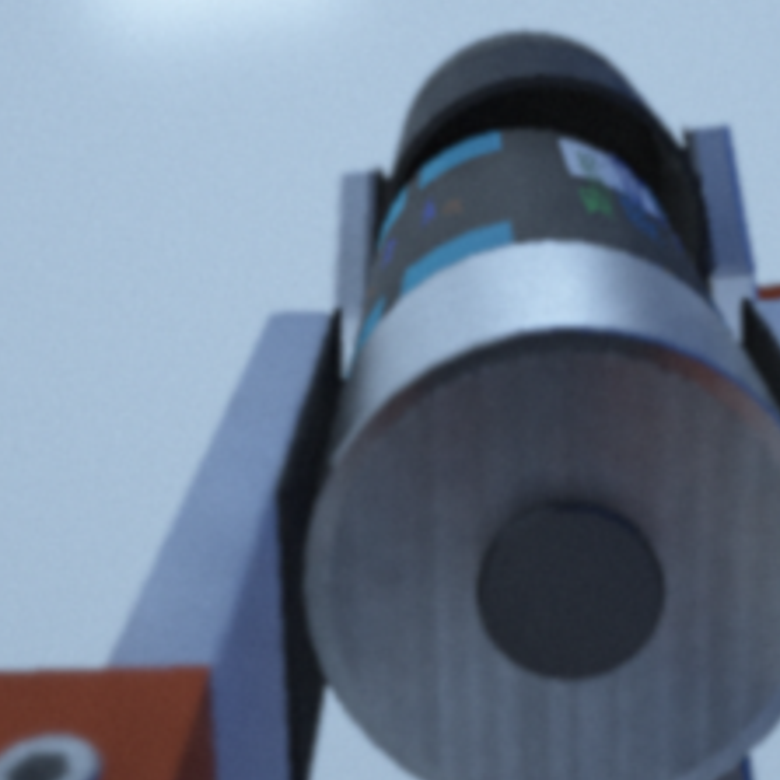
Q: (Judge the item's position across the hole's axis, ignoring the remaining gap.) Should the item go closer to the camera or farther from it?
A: Closer
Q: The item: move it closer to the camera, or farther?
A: Closer
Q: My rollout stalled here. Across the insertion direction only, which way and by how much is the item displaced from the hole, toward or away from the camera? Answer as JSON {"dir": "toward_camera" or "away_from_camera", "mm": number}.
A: {"dir": "away_from_camera", "mm": 1.7}
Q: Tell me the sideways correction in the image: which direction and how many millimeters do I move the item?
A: Right, 2.8 mm
